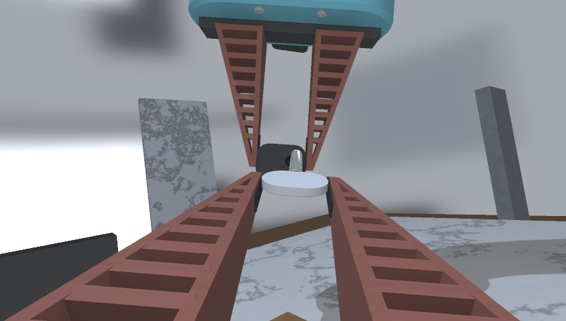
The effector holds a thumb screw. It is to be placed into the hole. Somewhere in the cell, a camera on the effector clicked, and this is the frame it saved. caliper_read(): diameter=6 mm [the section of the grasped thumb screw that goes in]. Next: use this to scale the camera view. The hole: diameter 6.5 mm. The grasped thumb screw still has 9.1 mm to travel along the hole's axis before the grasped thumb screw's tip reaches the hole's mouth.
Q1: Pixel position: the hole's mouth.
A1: [290, 161]
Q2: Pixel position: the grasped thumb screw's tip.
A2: [296, 154]
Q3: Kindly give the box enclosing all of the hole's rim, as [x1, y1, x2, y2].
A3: [285, 155, 296, 167]
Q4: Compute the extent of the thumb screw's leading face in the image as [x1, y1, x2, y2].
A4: [291, 149, 302, 159]
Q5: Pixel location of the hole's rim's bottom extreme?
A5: [290, 167]
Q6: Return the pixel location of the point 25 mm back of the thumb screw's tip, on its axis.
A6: [295, 169]
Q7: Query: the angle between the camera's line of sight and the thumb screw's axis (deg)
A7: 15
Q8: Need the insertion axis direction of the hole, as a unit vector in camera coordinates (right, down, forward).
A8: [0.00, 0.08, 1.00]
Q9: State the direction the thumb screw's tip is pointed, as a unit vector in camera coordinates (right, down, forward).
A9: [0.05, -0.28, 0.96]
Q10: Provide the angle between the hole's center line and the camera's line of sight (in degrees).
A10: 4
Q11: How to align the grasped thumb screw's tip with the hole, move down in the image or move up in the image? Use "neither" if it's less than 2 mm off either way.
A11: down
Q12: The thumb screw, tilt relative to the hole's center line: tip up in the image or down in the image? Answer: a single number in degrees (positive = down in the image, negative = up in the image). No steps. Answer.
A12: -21
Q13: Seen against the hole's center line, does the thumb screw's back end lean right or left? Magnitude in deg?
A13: 3° left
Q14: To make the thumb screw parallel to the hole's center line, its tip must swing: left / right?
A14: left
